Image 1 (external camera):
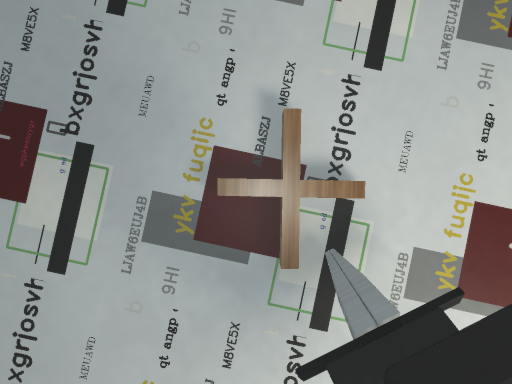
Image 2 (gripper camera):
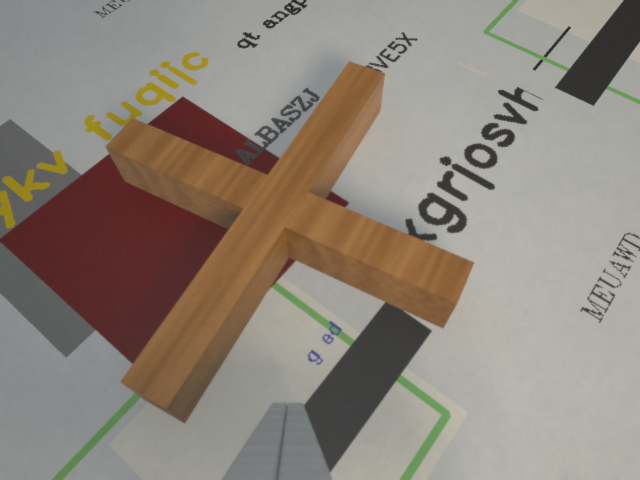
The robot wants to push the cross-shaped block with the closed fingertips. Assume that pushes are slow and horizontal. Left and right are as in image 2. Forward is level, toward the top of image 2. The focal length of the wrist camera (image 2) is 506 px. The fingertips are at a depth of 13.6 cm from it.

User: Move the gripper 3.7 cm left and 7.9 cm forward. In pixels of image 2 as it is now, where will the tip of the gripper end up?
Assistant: (190, 190)

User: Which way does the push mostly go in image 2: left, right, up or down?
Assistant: up

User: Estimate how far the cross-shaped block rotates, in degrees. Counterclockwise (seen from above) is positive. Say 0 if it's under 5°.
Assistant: -39
